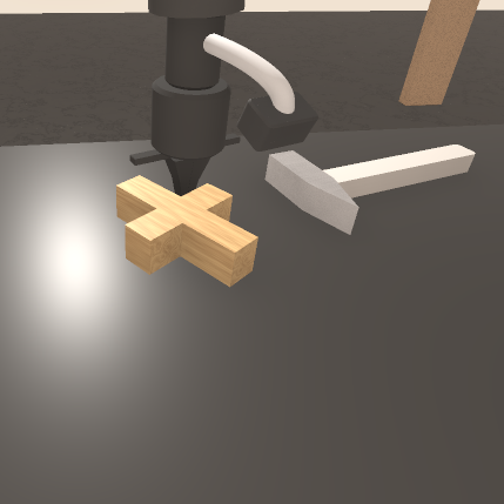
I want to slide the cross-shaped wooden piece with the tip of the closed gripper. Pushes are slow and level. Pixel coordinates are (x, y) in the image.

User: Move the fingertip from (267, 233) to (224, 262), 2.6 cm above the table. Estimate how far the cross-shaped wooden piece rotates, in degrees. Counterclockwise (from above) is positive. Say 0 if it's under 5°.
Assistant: -28
